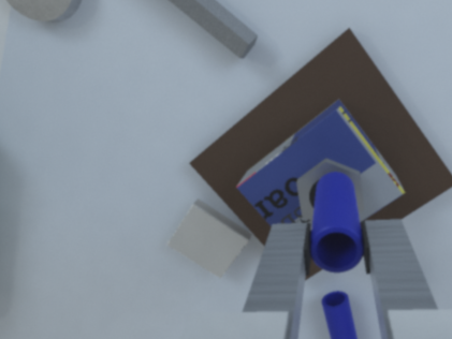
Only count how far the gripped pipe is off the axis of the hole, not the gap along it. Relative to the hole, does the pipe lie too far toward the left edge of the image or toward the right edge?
It lies too far toward the right edge.
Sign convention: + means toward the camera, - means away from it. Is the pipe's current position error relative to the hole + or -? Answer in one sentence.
The error is +.
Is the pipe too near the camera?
Yes
